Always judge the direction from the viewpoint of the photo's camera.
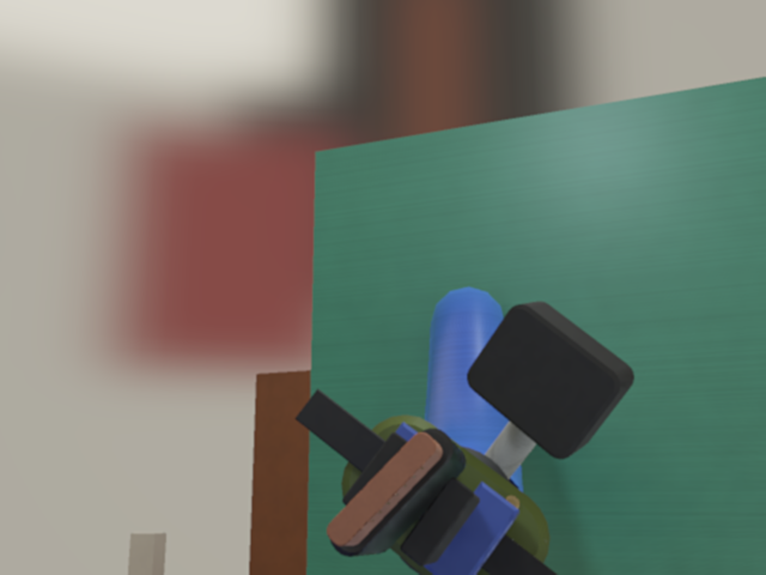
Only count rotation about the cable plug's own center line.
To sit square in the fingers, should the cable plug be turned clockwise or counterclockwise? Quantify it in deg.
8° counterclockwise
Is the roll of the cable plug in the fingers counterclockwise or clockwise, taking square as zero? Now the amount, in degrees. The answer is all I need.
8° clockwise
